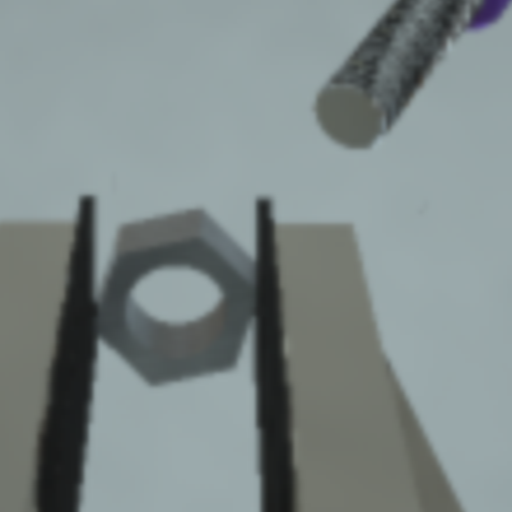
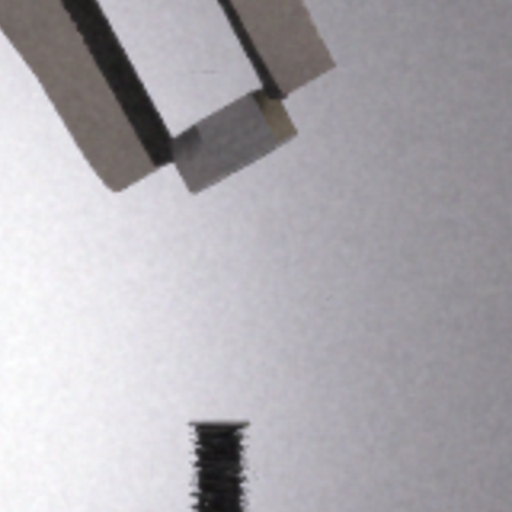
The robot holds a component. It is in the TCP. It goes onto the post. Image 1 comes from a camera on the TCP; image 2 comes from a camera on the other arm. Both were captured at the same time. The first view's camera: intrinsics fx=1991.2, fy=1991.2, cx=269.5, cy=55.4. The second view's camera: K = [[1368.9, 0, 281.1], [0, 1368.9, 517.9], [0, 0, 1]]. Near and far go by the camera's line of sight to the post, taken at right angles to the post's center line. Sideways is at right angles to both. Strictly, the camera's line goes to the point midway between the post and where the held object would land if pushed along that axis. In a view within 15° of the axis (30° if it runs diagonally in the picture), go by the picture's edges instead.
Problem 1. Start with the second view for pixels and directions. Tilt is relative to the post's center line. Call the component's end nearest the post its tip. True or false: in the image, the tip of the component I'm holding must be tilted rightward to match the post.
False

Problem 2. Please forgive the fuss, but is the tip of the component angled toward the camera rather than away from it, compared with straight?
No

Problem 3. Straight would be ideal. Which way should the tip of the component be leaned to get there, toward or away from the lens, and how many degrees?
Toward the lens, 9.9°

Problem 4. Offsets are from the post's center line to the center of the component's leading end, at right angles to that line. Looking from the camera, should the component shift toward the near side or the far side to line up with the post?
Far side

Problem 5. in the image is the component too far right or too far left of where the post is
too far right
